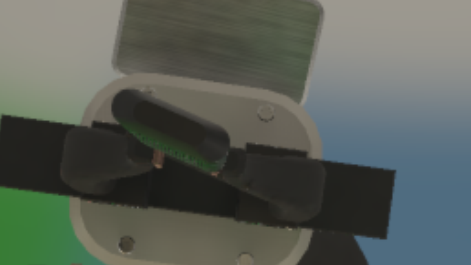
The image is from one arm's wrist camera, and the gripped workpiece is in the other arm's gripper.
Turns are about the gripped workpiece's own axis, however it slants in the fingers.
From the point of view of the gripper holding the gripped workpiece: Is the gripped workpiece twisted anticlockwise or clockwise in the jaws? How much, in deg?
anticlockwise, 16°
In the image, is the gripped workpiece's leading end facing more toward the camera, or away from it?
toward
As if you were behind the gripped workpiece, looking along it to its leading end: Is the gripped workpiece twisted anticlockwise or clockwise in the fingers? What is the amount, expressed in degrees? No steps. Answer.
anticlockwise, 16°
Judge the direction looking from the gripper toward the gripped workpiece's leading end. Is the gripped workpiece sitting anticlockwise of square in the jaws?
yes
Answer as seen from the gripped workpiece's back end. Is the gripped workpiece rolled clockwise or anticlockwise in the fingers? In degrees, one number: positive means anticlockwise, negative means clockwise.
16
